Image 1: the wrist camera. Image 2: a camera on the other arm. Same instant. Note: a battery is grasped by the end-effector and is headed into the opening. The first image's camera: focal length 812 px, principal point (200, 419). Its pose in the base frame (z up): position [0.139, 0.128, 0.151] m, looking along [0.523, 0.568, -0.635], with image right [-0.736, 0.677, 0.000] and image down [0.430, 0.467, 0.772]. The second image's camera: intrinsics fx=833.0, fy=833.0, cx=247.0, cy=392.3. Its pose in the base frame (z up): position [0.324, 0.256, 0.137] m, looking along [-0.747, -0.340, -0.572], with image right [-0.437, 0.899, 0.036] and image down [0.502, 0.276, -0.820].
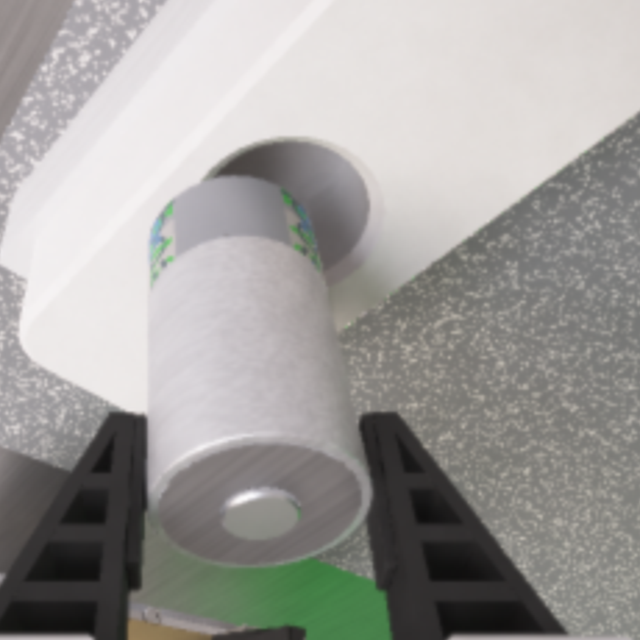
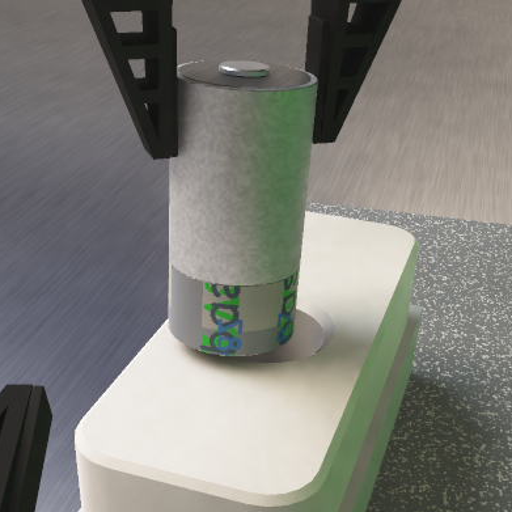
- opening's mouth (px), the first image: (284, 225)
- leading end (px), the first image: (230, 248)
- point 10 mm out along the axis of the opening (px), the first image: (289, 267)
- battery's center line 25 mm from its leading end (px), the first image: (243, 359)
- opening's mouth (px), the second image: (263, 324)
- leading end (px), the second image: (231, 327)
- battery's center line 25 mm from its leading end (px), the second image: (237, 210)
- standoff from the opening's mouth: 2 mm
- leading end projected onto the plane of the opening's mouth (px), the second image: (230, 336)
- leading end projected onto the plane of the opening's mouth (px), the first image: (230, 239)
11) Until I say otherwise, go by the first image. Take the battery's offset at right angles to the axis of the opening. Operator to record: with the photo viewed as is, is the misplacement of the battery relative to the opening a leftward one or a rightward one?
Leftward
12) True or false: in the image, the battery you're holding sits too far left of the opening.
True
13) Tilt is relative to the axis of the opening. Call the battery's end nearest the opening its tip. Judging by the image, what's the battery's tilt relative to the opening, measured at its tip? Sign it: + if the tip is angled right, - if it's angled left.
-3°
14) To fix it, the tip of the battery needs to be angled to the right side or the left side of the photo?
It needs to be angled to the right side.
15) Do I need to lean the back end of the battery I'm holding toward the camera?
No.
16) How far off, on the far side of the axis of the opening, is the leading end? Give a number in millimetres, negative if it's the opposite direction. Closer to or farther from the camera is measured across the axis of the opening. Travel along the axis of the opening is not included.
+2
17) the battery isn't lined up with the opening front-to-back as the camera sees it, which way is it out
back, away from the camera
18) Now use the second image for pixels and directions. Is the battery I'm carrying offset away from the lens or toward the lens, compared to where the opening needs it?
It's offset toward the lens.
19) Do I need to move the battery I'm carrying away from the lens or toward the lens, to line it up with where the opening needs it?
I need to move it away from the lens.
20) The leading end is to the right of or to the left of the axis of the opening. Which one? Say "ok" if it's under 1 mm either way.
left
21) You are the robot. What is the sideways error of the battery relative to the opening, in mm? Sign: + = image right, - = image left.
-7 mm
